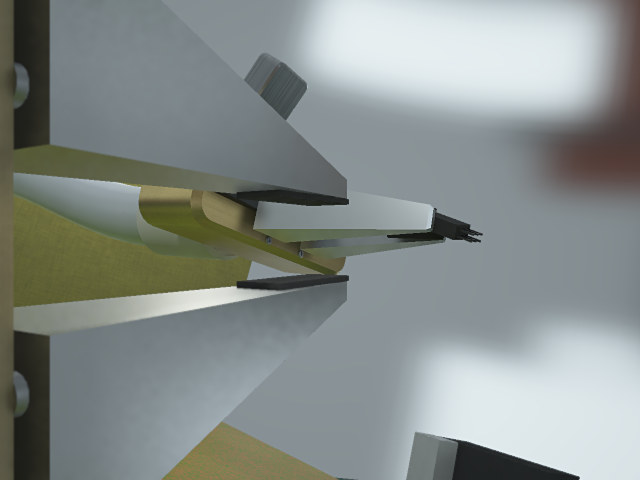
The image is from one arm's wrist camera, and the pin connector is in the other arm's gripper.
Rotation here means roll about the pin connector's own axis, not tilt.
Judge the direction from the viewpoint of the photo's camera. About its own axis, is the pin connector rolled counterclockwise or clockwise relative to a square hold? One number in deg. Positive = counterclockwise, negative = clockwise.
21
